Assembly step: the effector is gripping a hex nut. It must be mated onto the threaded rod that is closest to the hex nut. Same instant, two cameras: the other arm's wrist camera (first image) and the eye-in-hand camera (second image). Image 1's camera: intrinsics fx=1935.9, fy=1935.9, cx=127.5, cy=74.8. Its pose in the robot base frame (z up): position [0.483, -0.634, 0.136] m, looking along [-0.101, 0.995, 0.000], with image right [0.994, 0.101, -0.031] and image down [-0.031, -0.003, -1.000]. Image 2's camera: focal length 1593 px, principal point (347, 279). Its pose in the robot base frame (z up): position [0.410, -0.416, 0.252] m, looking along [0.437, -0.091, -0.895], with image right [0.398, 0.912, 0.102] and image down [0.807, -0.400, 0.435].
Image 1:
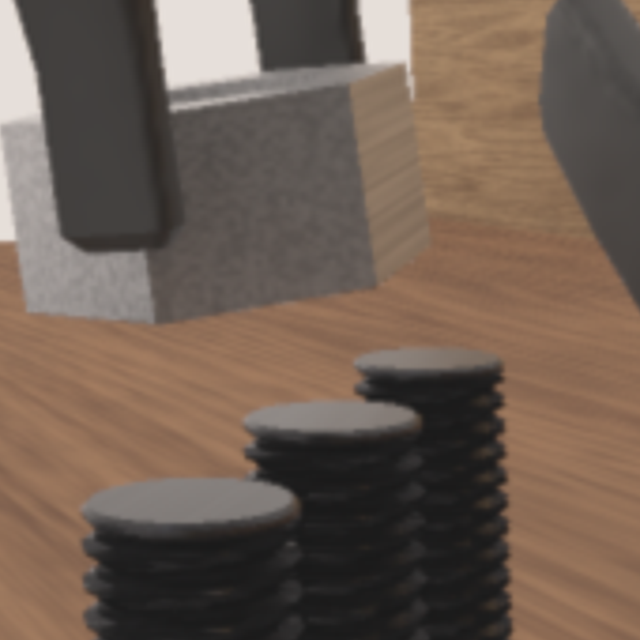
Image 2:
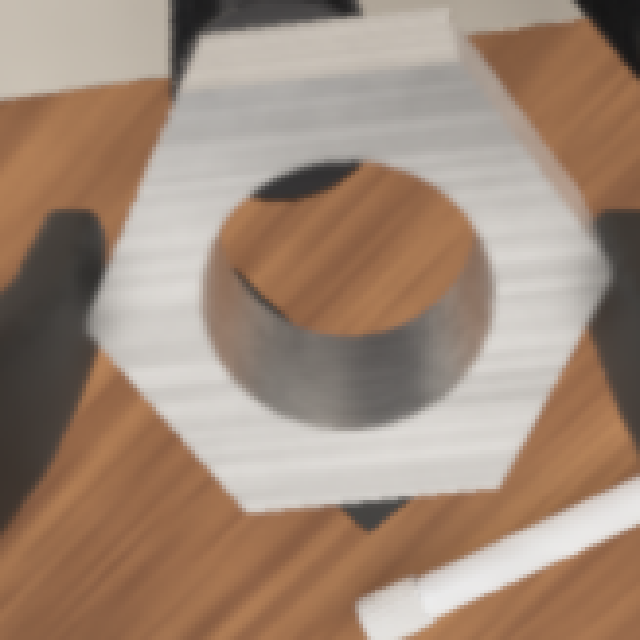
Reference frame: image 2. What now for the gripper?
Swing the hex nut's tail end 5 degrees right and 5 degrees away from the camera, pivoting on its leading end. Shift the hex nut 4.0 mm left and 4.3 mm towards the camera. Then push it straight on.
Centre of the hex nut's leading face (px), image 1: (232, 280)
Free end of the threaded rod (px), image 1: (189, 499)
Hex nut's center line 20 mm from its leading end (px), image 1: (205, 95)
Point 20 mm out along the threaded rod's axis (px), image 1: (183, 310)
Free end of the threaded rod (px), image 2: (281, 105)
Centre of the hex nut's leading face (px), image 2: (347, 218)
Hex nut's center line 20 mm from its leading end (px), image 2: (347, 297)
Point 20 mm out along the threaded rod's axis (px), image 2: (295, 175)
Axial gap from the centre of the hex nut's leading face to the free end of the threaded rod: 22.7 mm
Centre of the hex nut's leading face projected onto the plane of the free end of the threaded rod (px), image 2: (326, 134)
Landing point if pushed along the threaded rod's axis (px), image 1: (238, 492)
